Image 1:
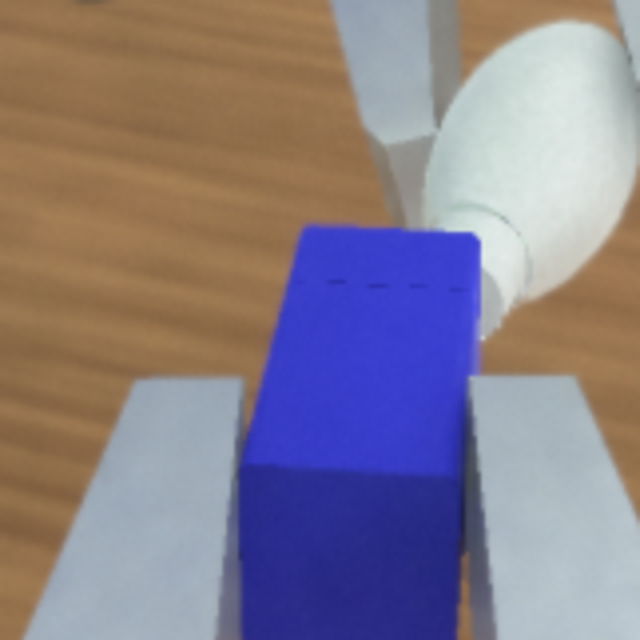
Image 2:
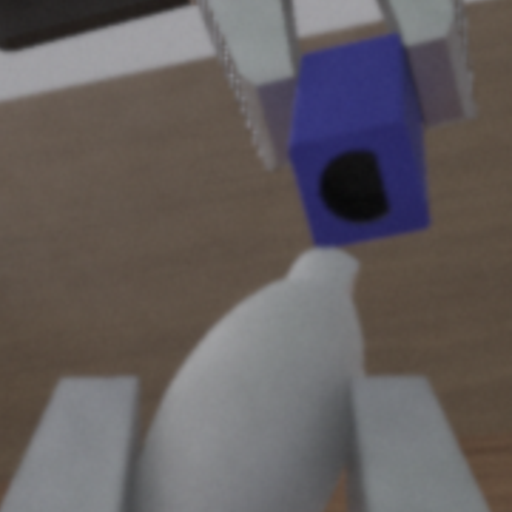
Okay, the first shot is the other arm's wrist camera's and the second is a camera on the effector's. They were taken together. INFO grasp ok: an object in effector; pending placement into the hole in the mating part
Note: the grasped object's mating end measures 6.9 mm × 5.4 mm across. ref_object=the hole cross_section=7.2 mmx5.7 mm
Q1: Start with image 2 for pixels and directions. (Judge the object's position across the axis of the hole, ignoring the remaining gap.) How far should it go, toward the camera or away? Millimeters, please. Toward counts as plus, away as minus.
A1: +4.9 mm

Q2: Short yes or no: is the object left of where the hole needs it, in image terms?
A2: Yes

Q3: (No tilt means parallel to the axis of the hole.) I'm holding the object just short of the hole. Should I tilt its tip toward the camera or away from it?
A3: Away from the camera.

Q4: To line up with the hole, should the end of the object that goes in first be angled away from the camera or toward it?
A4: away

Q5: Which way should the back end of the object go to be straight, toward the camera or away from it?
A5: Toward the camera, by 3.4°.

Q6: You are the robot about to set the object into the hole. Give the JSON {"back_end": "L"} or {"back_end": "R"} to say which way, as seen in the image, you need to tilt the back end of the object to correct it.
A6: {"back_end": "R"}

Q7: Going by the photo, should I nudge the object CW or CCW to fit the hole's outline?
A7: Nudge it 25.2° CCW.
